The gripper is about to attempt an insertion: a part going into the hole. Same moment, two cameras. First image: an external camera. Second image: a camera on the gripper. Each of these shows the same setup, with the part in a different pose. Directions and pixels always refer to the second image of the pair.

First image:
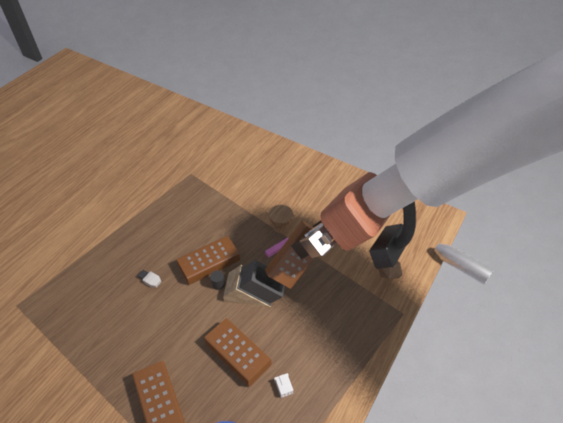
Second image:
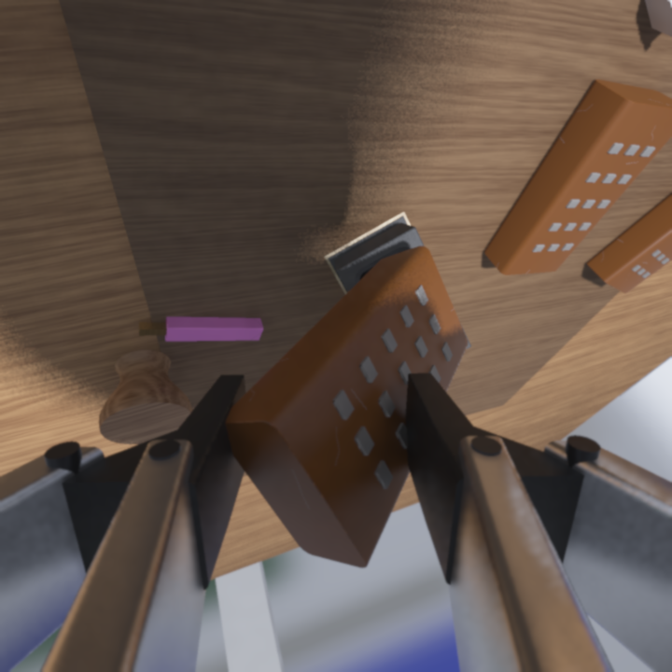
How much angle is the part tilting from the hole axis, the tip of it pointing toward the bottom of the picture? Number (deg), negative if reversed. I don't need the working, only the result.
-16
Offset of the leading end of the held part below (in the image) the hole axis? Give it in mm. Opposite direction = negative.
-6.1
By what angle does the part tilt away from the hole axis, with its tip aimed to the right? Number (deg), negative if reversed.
+30
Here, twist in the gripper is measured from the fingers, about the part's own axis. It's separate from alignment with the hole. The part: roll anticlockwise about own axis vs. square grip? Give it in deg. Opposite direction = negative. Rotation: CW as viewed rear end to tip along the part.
+32
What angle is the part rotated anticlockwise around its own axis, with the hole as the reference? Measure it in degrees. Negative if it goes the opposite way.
-2
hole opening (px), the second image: (406, 310)
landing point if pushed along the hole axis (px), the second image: (414, 294)

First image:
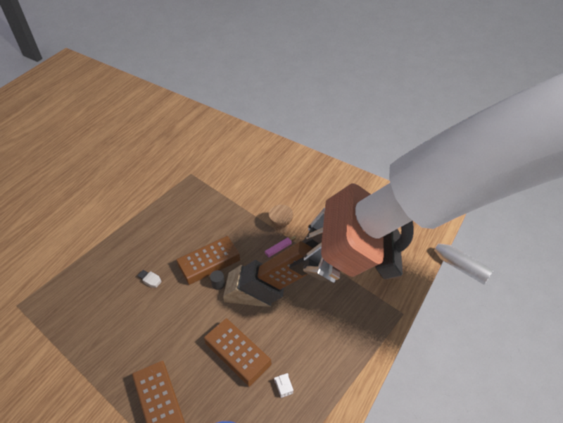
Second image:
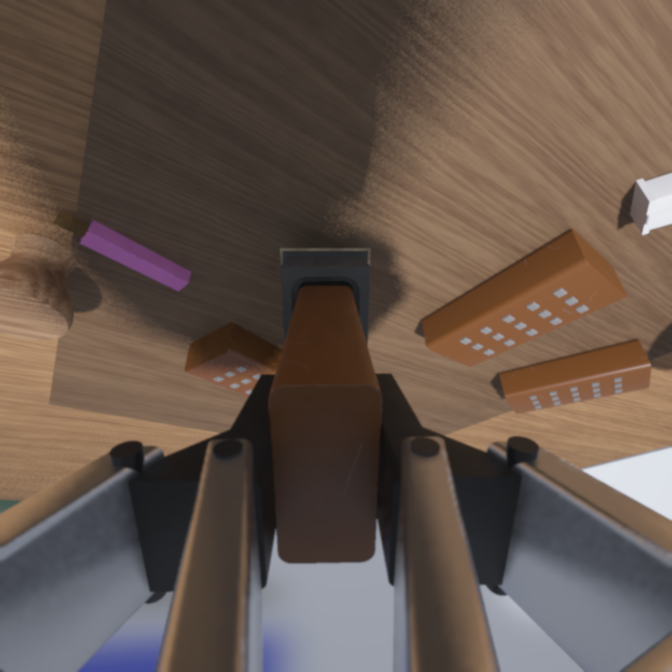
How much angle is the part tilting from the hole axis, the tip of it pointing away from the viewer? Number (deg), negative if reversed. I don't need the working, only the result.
0
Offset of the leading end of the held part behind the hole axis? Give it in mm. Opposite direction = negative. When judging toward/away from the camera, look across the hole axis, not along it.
0.0
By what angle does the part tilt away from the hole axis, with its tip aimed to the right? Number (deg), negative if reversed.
0
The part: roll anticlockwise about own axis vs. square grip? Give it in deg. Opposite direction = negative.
0
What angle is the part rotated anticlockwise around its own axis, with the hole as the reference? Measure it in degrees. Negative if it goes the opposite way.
0
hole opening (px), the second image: (325, 335)
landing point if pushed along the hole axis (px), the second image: (325, 335)
